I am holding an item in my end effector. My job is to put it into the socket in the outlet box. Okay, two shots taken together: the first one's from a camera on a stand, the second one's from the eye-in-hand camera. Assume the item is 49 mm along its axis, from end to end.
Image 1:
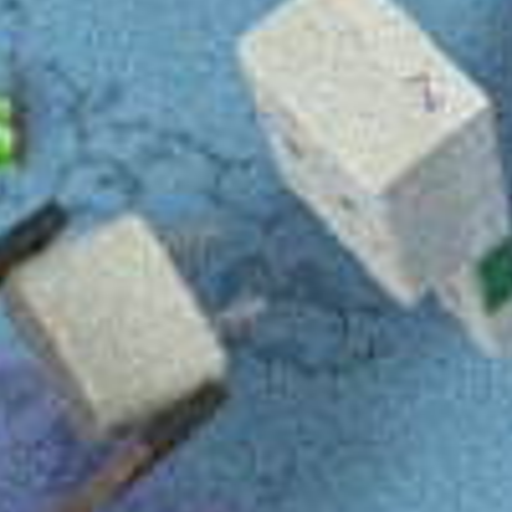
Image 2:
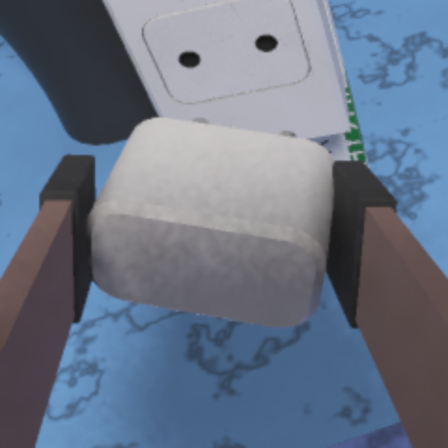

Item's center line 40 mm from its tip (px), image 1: [87, 343]
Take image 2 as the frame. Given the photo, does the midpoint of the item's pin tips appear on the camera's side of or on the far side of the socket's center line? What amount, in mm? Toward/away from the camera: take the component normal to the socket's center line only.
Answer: Far side, 0.2 mm
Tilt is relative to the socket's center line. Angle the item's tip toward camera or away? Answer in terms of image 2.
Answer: toward
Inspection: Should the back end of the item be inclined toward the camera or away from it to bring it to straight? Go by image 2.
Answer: The back end should be inclined 16° away from the camera.
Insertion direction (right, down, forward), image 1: [0.74, -0.65, 0.16]
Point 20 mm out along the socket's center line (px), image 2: [226, 109]
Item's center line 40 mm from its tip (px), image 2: [210, 239]
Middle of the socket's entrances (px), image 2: [227, 51]
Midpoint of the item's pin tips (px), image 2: [243, 131]
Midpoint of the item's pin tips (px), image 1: [240, 264]
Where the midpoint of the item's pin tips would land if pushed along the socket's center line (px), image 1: [332, 190]
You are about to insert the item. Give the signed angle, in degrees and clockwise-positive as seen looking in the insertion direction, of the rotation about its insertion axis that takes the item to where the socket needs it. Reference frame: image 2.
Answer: -19°
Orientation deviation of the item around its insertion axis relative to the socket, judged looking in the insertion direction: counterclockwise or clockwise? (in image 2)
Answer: clockwise
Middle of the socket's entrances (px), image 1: [321, 176]
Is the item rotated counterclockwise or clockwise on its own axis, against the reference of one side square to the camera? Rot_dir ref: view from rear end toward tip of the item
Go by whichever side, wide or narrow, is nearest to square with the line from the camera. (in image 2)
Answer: Counterclockwise
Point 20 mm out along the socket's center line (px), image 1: [252, 232]
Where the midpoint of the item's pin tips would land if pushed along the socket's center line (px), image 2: [243, 52]
